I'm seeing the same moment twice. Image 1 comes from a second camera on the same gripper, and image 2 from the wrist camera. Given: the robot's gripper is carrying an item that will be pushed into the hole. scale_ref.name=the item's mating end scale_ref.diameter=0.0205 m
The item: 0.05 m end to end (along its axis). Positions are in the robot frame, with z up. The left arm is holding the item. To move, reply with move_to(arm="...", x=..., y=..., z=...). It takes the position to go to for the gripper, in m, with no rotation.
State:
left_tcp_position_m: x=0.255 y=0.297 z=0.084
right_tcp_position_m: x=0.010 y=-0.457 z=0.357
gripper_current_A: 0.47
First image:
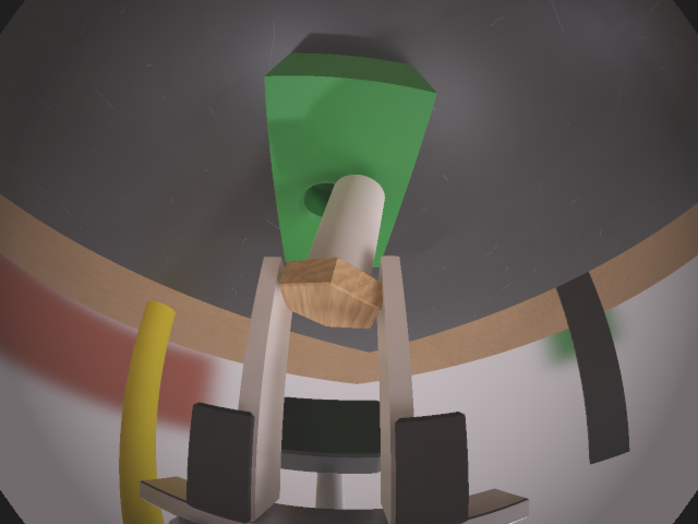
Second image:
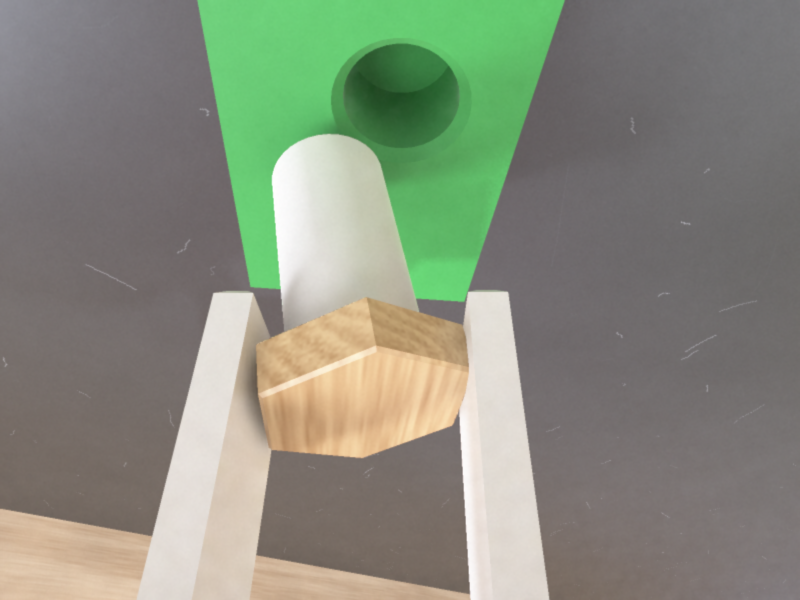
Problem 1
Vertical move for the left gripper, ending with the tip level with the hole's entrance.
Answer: move_to(arm="left", x=0.255, y=0.297, z=0.079)
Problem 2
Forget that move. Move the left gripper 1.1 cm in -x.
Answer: move_to(arm="left", x=0.244, y=0.297, z=0.084)
